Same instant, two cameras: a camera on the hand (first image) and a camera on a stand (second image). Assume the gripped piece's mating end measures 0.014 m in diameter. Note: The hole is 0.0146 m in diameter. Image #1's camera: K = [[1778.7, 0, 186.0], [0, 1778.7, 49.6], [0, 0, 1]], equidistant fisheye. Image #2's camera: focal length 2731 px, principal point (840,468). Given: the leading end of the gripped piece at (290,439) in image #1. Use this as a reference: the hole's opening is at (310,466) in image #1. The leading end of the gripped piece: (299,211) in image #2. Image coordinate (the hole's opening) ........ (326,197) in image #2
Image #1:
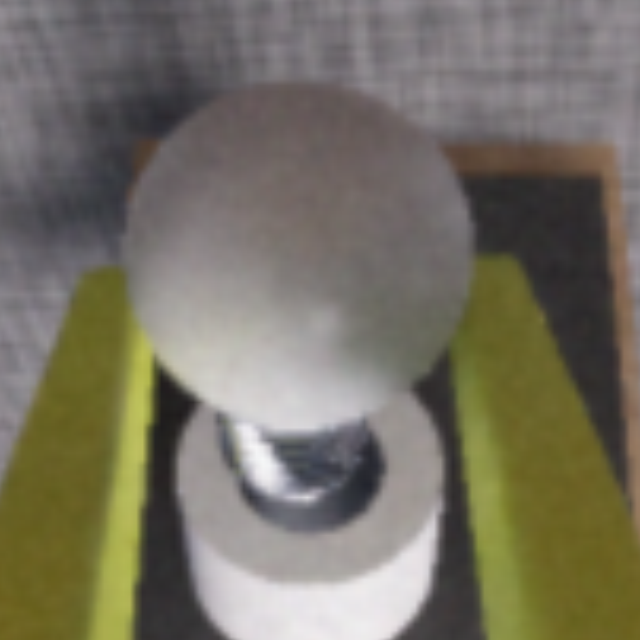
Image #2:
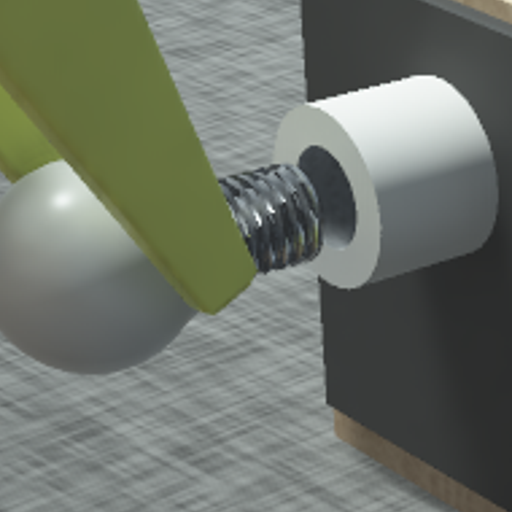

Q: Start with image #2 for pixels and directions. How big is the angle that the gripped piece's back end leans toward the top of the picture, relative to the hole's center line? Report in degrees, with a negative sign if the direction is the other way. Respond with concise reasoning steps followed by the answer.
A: Leading end at (299,211)
30 mm back along its center line: (96,265)
If it were straight, that would be at (100,267)
The difference has a component of 3.6 px toward the top of the picture
At about 7.88 px/mm, that's 3.6 / 7.88 = 0.5 mm
Its back end leans asin(0.5 / 30) = 1° that way, so its leading end points toward the bottom of the picture
Final answer: 1

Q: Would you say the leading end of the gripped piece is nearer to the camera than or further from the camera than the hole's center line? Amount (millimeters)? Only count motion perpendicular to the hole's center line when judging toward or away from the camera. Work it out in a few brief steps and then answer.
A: Image #2: leading end at (299,211), hole at (326,197)
Image #1: leading end at (290,439), hole at (310,466)
Let g be the gap along the axis, d the offset away from image #2's camera, and s the offset downward in image #2
s ≈ 0.8 mm
In image #2 it looks 3.9 mm out along the axis: 0.87 g + 0.5 d = 3.9
In image #1 it looks -1.7 mm across the axis (right is positive): 0.92 d - 0.39 s = -1.7
Solving: g = 5.3 mm, d = -1.5 mm
Final answer: nearer, 1.5 mm

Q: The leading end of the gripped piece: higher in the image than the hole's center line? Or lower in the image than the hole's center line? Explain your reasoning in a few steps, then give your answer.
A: Leading end at (299,211), hole at (326,197)
Gap along the axis ≈ 5.4 mm
Pushed straight in, it lands at (333,201)
Its miss has a component of 5.7 px toward the bottom of the picture
Scale that way ≈ 7.41 px/mm
Offset = 5.7 / 7.41 = 0.8 mm
Final answer: lower

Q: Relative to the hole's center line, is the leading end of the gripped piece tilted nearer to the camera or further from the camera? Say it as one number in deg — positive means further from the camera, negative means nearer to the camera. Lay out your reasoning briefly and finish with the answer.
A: If it were straight, the gripped piece would be seen about 61° from end-on
It's seen about 63° from end-on
Its back end leans 63 - 61 = 2° further from the camera, so its leading end points nearer to the camera
Final answer: -2
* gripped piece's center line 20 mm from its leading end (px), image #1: (295,325)
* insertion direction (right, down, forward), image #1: [0.07, 0.66, 0.75]
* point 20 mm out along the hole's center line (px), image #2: (198,233)
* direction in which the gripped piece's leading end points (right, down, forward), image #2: [0.75, -0.29, 0.59]
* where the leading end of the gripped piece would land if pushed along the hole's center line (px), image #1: (291,466)
